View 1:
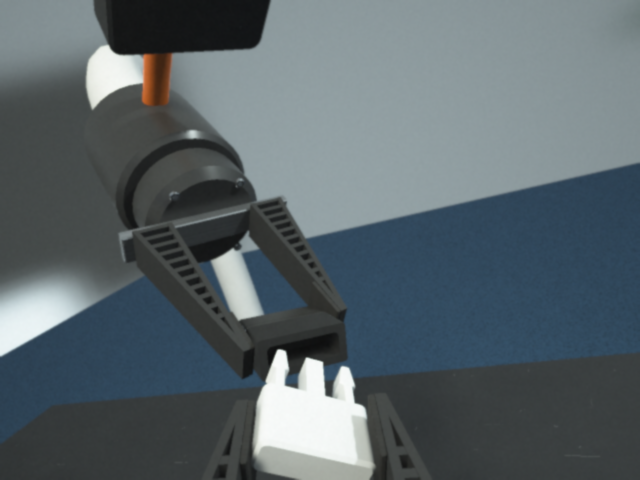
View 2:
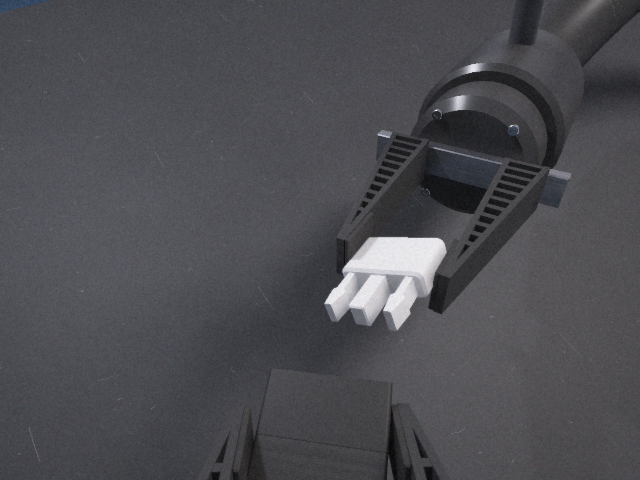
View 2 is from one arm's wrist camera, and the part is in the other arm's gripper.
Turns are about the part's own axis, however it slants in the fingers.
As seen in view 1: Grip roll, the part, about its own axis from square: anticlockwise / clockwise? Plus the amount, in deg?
21 deg clockwise
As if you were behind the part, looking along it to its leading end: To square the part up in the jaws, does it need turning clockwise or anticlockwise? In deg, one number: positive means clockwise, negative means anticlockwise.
-21
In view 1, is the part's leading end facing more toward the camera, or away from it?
away
